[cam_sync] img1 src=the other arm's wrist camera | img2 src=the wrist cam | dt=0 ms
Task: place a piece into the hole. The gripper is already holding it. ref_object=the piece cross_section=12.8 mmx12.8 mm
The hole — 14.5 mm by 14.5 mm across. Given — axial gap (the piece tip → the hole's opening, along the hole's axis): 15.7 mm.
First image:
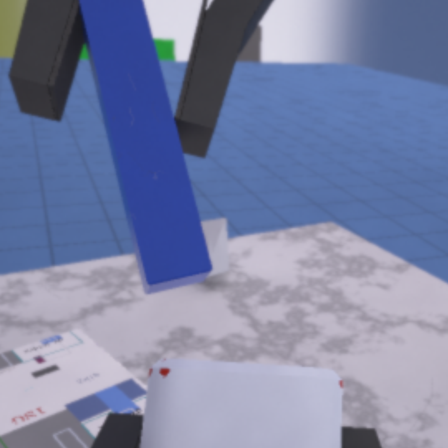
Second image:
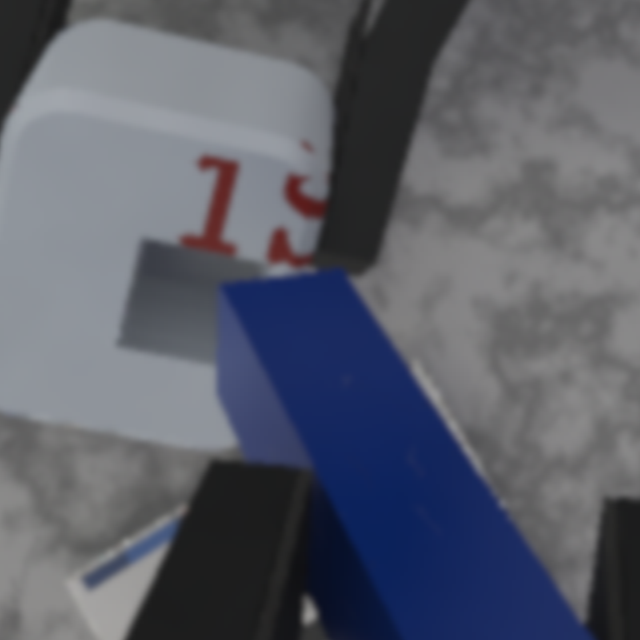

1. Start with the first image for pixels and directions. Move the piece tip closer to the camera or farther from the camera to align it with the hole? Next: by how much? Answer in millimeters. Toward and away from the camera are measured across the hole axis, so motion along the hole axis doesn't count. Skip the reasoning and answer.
farther, 8.2 mm

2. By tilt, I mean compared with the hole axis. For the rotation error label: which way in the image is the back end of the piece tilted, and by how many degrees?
Left, 19°

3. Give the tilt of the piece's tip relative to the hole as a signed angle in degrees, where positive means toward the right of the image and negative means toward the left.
+19°
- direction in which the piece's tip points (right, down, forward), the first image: [0.26, 0.95, -0.16]
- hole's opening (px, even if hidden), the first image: [217, 369]
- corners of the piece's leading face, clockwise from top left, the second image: [221, 284], [337, 269], [331, 370], [218, 387]
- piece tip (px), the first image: [178, 283]
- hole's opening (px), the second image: [192, 305]

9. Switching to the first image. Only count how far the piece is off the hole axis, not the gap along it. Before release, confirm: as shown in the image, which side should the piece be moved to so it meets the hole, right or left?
Right
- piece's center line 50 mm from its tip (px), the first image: [122, 58]
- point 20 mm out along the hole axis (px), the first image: [225, 275]
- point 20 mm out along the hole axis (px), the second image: [168, 409]
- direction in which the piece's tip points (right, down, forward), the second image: [-0.43, -0.35, 0.83]
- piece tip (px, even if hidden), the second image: [278, 328]
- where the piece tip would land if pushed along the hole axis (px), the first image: [169, 362]

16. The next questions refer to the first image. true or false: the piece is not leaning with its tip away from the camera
false

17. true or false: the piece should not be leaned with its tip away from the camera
true

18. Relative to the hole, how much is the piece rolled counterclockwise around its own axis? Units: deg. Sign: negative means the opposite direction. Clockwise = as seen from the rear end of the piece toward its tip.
11

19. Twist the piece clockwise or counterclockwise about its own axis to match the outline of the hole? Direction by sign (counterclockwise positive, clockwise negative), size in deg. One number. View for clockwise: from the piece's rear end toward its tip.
-11
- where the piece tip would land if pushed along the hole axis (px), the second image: [287, 254]

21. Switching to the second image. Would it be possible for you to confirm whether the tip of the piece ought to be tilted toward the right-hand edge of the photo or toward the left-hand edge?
It ought to be tilted toward the right-hand edge.

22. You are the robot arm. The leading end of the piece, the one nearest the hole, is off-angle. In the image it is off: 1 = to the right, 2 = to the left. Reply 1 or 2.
2
